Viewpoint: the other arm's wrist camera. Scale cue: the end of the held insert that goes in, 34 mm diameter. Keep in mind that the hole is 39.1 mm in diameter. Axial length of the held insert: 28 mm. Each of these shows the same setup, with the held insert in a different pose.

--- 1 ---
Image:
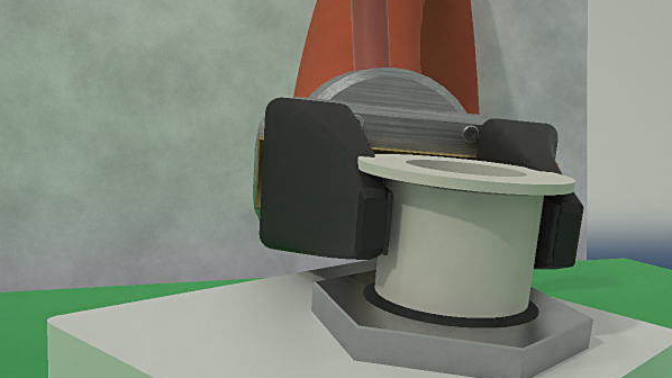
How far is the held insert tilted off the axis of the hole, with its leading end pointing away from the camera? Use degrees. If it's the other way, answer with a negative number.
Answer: 0

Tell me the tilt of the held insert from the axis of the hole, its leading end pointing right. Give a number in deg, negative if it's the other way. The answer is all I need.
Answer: 0

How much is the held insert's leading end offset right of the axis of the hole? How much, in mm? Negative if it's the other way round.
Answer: 0.0
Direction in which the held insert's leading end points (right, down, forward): [-0.10, 0.97, 0.24]

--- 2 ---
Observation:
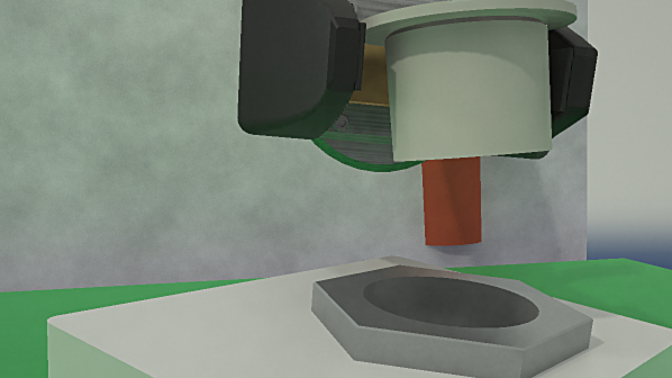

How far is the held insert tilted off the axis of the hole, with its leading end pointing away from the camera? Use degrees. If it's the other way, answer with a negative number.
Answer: -3

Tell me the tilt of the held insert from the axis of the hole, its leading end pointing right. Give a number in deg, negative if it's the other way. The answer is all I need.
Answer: 10

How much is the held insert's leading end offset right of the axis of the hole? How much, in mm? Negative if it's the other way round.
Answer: 1.0
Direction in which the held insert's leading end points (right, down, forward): [0.07, 0.98, 0.17]

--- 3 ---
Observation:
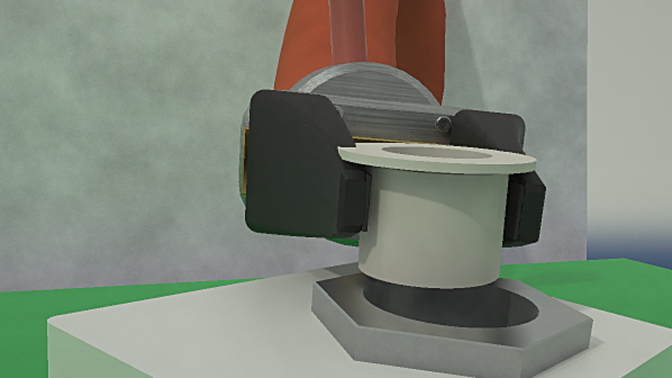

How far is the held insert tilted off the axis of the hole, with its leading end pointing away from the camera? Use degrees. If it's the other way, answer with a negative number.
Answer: 1

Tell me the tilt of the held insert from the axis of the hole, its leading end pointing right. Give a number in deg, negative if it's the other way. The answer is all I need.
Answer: 2

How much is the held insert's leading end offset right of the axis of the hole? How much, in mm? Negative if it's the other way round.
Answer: -5.8
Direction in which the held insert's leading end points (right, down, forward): [-0.06, 0.97, 0.25]

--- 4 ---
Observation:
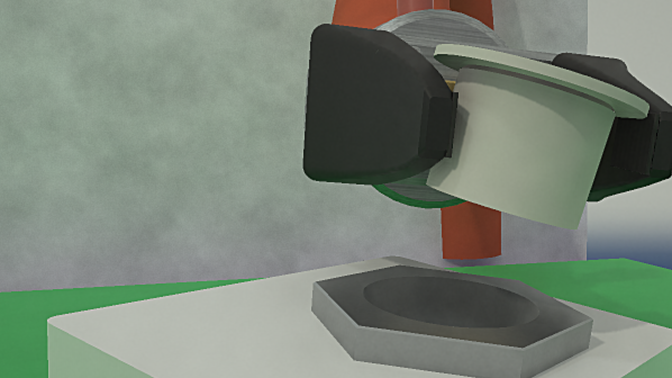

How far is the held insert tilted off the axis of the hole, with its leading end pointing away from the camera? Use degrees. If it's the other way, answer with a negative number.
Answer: -4

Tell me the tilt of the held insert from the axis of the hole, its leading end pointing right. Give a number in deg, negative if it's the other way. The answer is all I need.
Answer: -10

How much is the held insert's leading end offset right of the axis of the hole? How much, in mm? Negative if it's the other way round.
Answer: 8.4
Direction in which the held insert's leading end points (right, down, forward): [-0.28, 0.94, 0.18]

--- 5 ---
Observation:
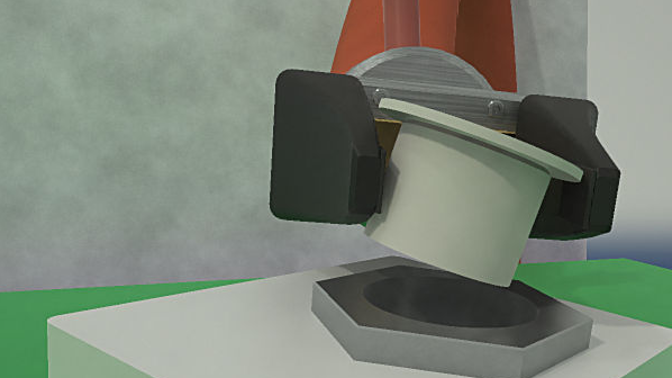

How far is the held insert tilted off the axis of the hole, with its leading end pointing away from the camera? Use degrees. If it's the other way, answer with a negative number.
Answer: -7

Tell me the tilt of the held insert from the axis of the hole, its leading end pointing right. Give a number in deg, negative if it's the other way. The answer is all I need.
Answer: -14

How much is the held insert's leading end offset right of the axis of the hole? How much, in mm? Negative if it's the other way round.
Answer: -4.1
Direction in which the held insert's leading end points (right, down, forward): [-0.34, 0.93, 0.13]

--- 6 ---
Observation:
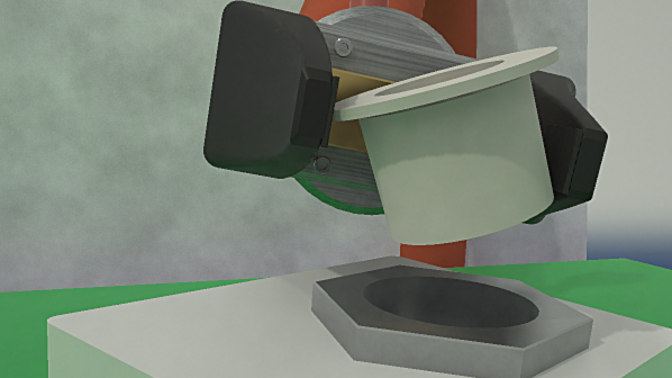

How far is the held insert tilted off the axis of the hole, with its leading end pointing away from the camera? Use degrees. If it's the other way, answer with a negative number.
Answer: 7

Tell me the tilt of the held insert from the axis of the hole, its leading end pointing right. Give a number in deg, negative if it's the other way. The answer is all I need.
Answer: 20

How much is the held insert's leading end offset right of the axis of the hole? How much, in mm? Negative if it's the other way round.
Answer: 2.2
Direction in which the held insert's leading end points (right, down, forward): [0.25, 0.92, 0.31]

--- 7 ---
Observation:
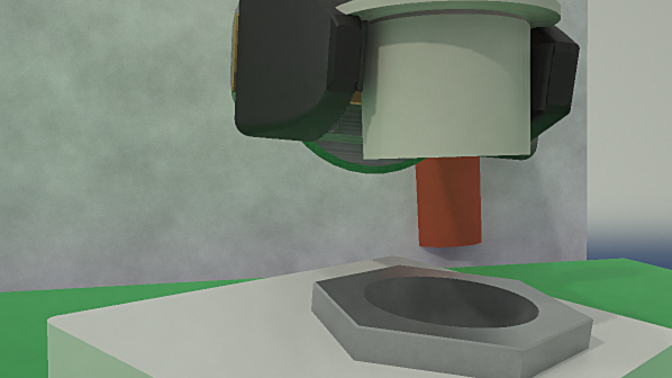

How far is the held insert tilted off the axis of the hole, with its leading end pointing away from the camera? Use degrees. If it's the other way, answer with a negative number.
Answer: -4

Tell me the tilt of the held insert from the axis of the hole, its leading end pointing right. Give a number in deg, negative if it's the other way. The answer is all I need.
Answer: 8

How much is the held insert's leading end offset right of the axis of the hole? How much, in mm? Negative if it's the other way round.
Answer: -4.3
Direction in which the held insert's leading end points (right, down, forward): [0.03, 0.99, 0.16]

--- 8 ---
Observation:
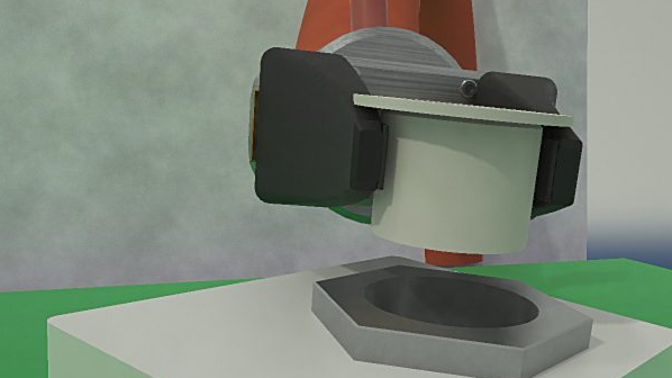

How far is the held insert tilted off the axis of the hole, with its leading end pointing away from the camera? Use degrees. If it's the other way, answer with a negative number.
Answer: 0

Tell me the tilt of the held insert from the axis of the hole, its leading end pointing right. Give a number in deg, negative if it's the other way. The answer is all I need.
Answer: 0

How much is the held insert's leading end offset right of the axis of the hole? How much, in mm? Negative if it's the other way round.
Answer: -2.1
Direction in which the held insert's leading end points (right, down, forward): [-0.10, 0.97, 0.24]
